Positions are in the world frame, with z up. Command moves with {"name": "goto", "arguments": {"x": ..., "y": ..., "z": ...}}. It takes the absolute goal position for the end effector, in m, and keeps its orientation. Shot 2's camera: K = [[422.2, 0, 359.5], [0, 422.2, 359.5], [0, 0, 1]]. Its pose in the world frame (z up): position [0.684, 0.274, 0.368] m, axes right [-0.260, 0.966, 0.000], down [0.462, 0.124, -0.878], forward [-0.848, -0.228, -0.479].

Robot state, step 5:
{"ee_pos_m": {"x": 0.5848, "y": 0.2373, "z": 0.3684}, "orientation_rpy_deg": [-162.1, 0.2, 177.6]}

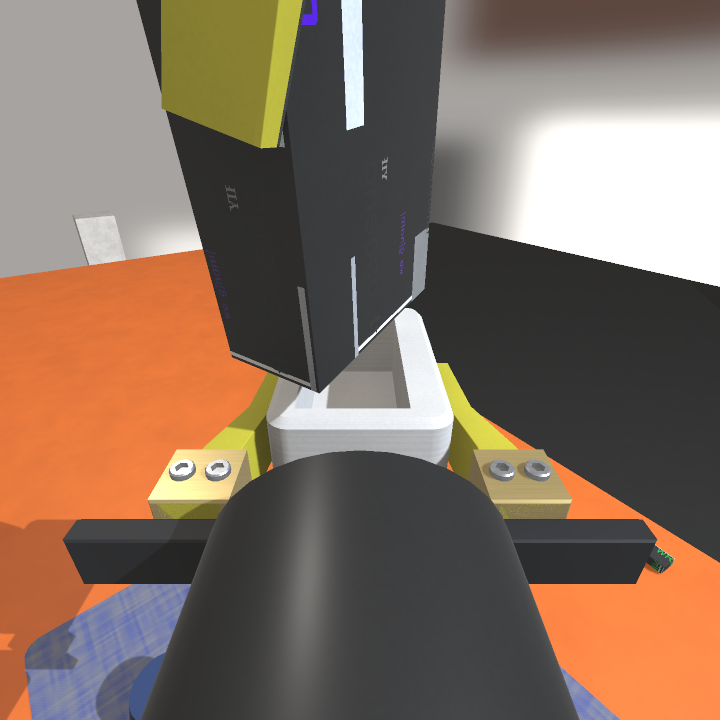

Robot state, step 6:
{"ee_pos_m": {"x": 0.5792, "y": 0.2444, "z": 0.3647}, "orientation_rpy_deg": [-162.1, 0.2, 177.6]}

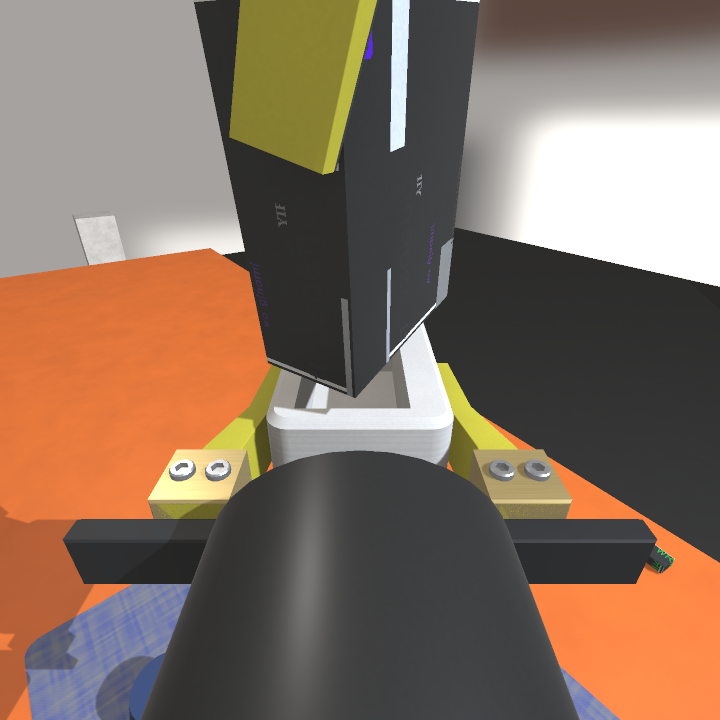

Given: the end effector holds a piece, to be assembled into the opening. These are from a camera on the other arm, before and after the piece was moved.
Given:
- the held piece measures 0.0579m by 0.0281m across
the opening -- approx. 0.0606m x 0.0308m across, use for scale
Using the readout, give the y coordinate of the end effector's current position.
0.2444
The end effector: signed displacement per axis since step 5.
{"x": -0.0056, "y": 0.0071, "z": -0.0037}
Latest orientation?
[-162.1, 0.2, 177.6]
